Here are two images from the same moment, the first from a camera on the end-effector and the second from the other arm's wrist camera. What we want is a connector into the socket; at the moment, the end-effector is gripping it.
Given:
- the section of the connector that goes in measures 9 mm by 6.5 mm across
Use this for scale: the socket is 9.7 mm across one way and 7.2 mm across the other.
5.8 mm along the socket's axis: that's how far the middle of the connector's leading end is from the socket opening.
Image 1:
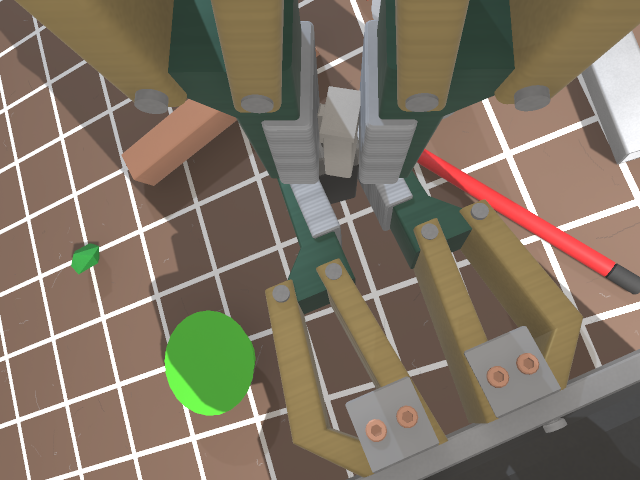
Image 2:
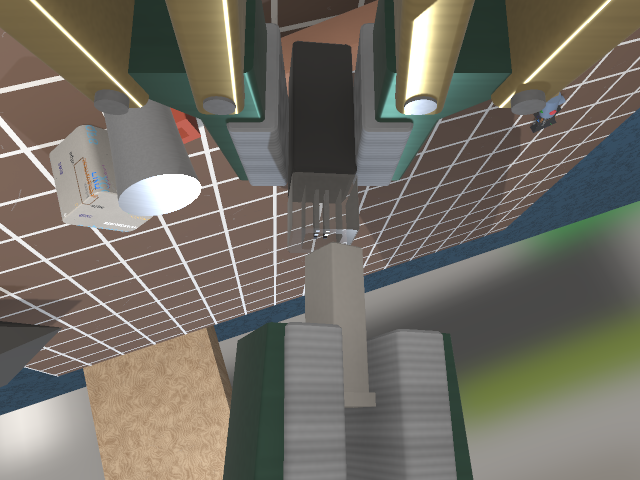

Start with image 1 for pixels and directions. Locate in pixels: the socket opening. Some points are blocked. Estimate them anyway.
(330, 129)
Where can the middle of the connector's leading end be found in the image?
(340, 160)
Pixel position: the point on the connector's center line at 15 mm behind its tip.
(341, 134)
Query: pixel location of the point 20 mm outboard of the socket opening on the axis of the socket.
(329, 91)
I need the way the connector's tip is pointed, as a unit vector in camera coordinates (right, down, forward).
[0.04, 0.22, 0.97]
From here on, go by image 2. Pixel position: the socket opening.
(321, 242)
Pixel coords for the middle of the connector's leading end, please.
(333, 251)
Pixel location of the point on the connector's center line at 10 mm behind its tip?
(334, 308)
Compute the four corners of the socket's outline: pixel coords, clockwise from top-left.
(305, 232), (343, 233), (335, 250), (301, 249)
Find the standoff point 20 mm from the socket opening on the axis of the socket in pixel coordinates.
(323, 344)
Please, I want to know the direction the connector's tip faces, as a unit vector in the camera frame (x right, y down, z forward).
[-0.02, -0.94, 0.34]
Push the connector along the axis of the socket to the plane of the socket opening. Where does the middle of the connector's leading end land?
(332, 220)
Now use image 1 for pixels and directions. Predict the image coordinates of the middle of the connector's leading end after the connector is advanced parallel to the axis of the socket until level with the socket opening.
(340, 168)
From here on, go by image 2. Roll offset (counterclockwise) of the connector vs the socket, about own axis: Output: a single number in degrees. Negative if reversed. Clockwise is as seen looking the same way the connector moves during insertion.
-26
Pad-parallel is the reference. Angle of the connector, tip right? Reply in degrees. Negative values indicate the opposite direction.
0
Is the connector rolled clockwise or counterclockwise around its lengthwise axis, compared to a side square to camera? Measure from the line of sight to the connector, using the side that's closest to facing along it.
Clockwise
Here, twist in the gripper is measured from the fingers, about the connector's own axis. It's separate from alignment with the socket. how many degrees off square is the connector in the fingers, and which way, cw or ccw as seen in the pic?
10° cw
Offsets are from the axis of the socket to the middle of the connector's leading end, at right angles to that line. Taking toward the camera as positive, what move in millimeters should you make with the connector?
-11 mm
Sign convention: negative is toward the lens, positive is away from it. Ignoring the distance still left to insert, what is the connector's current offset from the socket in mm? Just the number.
-11
